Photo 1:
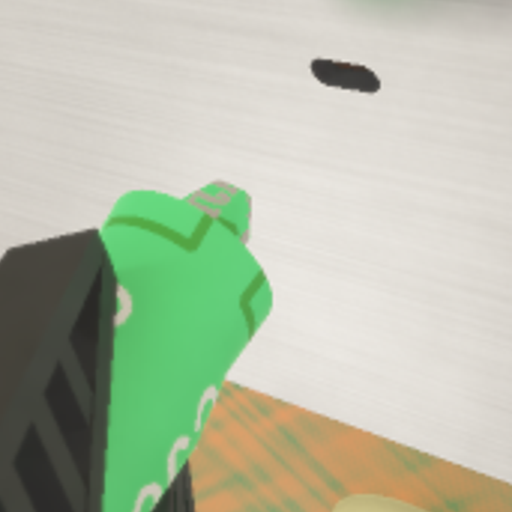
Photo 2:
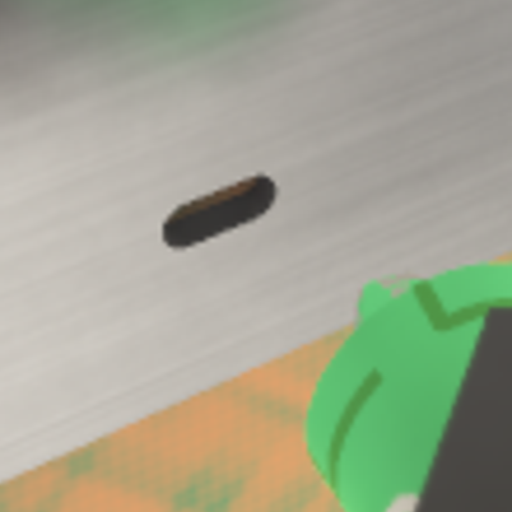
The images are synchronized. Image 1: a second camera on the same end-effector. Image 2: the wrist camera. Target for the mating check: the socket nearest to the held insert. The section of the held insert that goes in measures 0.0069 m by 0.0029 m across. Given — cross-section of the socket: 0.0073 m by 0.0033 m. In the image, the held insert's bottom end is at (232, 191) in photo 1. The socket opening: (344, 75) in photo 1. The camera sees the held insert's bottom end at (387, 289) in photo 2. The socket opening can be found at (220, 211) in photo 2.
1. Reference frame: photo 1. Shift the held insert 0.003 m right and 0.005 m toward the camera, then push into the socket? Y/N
No. Roll the held insert 13.4° counterclockwise, as seen from its rear end. Then make that move, and push it straight in.

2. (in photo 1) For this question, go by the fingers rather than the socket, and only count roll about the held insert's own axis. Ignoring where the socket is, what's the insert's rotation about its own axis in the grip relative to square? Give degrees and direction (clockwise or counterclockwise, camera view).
13.4° clockwise

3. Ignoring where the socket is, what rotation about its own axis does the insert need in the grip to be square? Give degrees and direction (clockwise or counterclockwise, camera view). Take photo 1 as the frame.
13.4° counterclockwise
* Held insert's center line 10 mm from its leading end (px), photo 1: (173, 282)
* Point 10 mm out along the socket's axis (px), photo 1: (297, 153)
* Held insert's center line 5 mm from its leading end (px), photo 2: (423, 348)
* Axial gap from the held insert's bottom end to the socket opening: 0.014 m
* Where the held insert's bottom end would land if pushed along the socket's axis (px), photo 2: (301, 149)
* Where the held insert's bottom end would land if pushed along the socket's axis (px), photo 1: (300, 85)
